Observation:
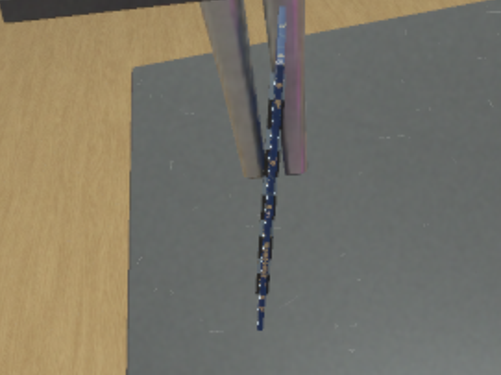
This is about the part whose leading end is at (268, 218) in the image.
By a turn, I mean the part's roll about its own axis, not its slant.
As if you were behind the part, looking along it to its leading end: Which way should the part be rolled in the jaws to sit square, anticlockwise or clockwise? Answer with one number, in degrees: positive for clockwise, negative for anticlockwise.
+11
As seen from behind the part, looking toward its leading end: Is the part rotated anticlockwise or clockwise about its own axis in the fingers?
Anticlockwise
